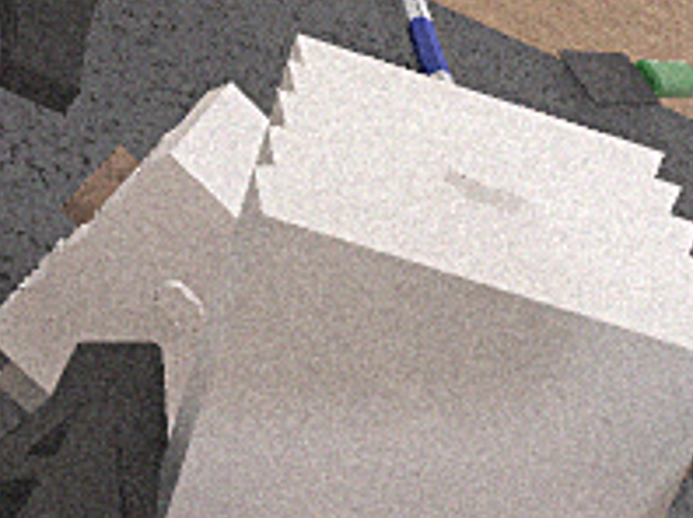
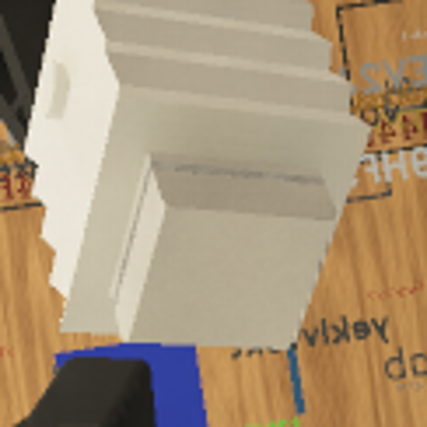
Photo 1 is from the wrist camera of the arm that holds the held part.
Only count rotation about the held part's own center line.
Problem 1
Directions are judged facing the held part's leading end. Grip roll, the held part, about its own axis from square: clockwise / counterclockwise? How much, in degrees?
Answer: counterclockwise, 19°
